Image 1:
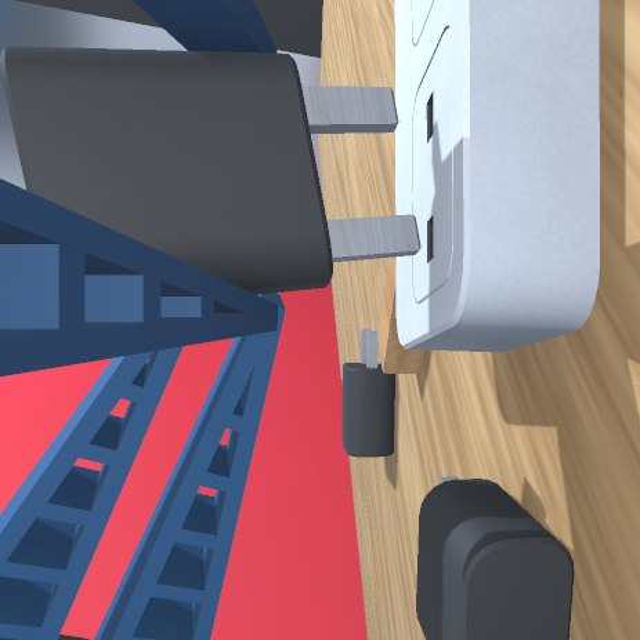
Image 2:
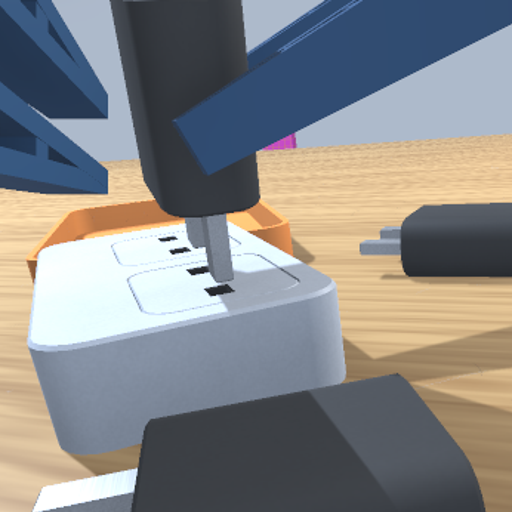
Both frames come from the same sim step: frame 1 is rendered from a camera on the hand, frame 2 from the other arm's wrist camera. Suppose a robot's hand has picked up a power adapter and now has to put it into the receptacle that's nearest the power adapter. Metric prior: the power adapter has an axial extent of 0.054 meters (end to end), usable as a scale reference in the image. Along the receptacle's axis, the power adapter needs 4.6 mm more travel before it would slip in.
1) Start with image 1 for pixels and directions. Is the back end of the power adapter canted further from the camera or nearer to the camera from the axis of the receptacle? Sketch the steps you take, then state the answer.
If it were straight, the power adapter would be seen about 80° from end-on
It's seen about 77° from end-on
Its back end leans 80 - 77 = 3° nearer to the camera, so its tip points further from the camera
=> nearer
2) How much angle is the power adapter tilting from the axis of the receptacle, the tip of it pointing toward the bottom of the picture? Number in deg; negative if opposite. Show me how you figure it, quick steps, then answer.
Tip at (405, 172)
50 mm back along its center line: (72, 186)
If it were straight, that would be at (67, 127)
The difference has a component of 57.8 px toward the bottom of the picture
At about 7.15 px/mm, that's 57.8 / 7.15 = 8.1 mm
Its back end leans asin(8.1 / 50) = 9° that way, so its tip points toward the top of the picture
=> -9
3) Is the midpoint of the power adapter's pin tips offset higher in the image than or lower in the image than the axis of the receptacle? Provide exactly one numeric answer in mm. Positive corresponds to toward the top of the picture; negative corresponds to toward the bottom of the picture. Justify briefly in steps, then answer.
Tip at (405, 172), receptacle at (430, 178)
Gap along the axis ≈ 4.6 mm
Pushed straight in, it lands at (431, 176)
Its miss has a component of 2.5 px toward the top of the picture
Scale that way ≈ 5.82 px/mm
Offset = 2.5 / 5.82 = 0.4 mm
=> 0.4
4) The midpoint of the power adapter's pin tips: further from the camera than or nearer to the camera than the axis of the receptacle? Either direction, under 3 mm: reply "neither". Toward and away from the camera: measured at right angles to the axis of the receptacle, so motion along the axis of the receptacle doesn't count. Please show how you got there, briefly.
Image 1: tip at (405, 172), receptacle at (430, 178)
Image 2: tip at (209, 259), receptacle at (208, 279)
Let g be the gap along the axis, d the offset away from image 1's camera, and s the offset downward in image 1
s ≈ -0.4 mm
In image 1 it looks 4.3 mm out along the axis: 0.98 g + 0.2 d = 4.3
In image 2 it looks 1.1 mm across the axis (right is positive): -0.98 d - 0.18 s = 1.1
Solving: g = 4.6 mm, d = -1.0 mm
=> neither
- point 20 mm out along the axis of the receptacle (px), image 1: (313, 163)
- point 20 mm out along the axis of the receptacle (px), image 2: (192, 192)
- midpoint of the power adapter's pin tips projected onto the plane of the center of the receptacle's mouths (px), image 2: (213, 278)
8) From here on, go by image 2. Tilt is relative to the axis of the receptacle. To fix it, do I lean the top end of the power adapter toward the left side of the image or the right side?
Left side
